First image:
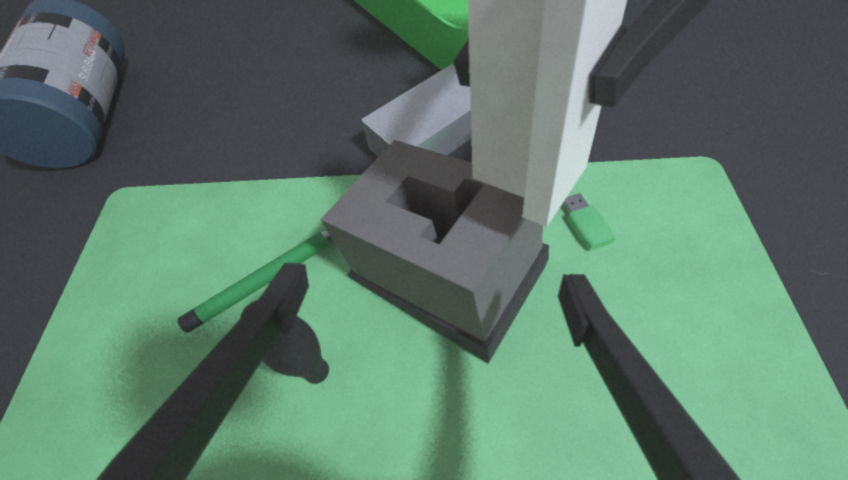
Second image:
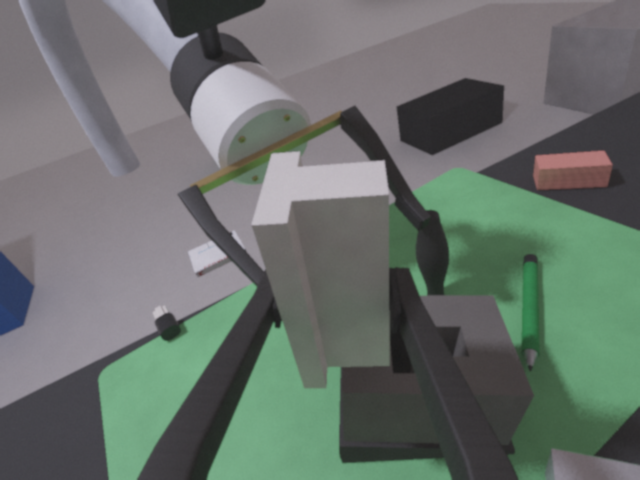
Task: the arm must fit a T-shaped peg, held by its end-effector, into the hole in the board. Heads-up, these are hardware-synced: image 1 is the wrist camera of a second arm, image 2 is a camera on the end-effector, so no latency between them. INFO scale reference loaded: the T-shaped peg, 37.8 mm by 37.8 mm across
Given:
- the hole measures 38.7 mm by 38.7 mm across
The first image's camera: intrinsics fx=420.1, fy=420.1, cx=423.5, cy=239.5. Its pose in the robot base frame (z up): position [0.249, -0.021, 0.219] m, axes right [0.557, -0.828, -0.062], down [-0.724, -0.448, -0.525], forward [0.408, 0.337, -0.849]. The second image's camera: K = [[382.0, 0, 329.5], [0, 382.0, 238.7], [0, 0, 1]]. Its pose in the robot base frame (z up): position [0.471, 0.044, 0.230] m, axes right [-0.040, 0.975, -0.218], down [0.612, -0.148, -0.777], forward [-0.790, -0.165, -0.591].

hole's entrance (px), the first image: [428, 200]
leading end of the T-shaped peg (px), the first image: [523, 179]
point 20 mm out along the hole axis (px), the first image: [418, 169]
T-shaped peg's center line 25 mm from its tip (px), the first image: [528, 129]
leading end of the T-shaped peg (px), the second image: [347, 349]
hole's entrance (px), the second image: [427, 340]
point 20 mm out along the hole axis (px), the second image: [431, 315]
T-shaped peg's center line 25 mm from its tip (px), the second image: [342, 317]
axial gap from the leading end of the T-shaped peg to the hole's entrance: 15 mm
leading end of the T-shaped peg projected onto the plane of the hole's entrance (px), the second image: [347, 367]
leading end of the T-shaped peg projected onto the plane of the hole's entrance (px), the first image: [524, 203]
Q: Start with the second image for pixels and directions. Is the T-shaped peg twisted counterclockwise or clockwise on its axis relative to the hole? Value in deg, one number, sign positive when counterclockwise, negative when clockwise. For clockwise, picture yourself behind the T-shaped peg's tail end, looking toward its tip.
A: 0.0
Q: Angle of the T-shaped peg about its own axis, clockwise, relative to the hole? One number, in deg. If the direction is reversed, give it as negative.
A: 0.0
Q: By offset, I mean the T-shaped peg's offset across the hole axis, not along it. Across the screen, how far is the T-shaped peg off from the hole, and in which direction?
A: 38 mm to the left
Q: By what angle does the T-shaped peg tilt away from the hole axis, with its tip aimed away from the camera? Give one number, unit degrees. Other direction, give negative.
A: 5.4
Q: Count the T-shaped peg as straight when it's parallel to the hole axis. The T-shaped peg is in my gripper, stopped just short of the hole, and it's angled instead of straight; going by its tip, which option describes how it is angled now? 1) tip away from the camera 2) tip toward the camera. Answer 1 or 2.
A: 1
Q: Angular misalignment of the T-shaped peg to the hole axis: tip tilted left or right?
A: right
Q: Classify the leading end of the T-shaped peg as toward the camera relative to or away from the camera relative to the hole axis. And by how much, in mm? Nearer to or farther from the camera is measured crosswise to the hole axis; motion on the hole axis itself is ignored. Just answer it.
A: 22 mm toward
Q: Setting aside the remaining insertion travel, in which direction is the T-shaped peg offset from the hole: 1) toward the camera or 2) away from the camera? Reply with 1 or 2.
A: 1
